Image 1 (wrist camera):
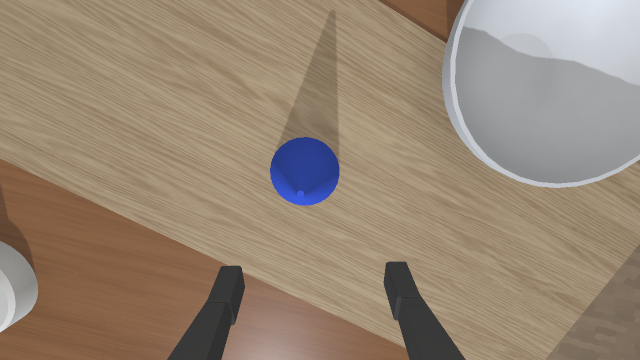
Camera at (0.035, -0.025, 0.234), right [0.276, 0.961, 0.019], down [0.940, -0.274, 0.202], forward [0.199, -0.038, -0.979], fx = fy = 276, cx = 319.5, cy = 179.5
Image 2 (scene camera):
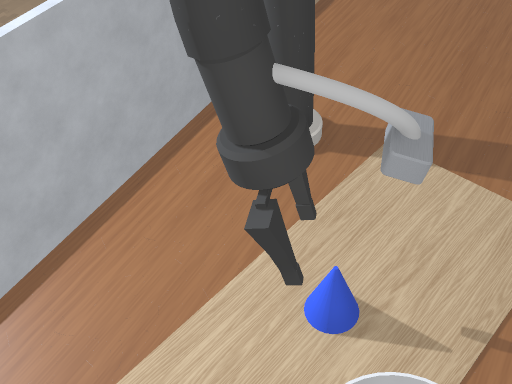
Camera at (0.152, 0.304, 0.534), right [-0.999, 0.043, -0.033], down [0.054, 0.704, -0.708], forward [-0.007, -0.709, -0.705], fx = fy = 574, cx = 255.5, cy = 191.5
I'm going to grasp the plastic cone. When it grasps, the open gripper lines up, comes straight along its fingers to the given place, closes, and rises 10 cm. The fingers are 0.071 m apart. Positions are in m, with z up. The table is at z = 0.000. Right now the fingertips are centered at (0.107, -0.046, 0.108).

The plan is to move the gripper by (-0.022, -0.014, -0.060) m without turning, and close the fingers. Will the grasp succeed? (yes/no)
no

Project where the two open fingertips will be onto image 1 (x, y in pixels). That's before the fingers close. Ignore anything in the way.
(235, 208) and (336, 205)
